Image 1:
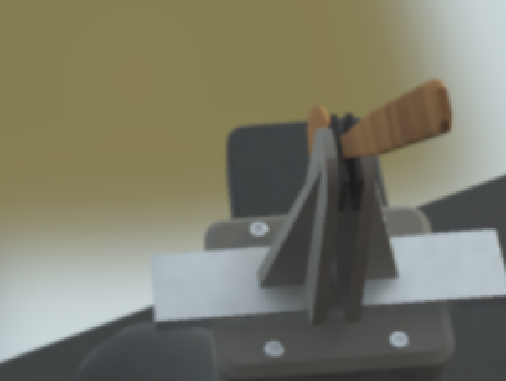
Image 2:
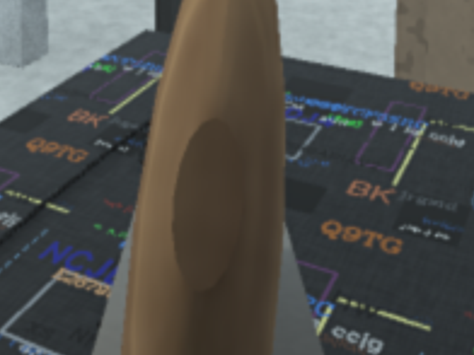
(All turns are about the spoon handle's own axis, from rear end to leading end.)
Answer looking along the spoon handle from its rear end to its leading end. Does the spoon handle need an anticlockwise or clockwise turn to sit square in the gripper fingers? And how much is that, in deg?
Anticlockwise, 6.1 degrees
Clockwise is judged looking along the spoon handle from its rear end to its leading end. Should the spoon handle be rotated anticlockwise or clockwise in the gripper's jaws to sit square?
Anticlockwise
